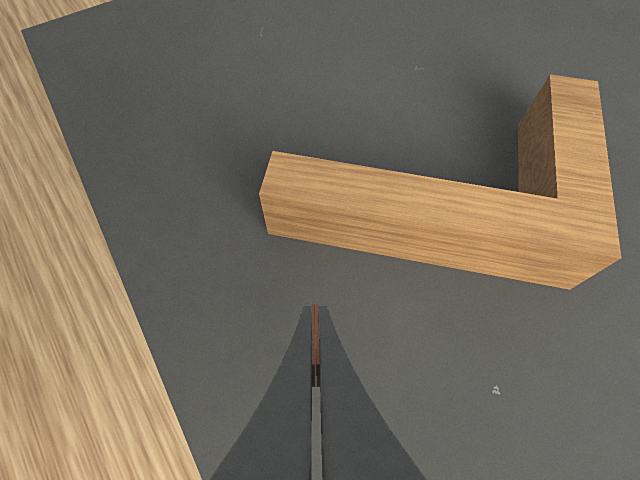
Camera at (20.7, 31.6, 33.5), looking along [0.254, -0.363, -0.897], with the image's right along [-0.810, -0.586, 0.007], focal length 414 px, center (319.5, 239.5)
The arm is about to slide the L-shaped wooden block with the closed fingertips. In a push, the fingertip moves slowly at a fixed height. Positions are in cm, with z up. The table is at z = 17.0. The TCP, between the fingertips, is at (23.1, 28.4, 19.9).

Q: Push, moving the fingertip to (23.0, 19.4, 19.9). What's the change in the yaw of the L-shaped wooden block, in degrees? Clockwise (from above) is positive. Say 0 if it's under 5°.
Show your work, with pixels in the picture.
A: The push goes from (315, 313) to (443, 142).
In the picture, it goes mostly up.
The center of mass is at (472, 200). Projected to the push's height, it's at (483, 183).
The push's line passes left of the center of mass.
Pushing up, left of the center of mass, turns it clockwise.
Answer: 26
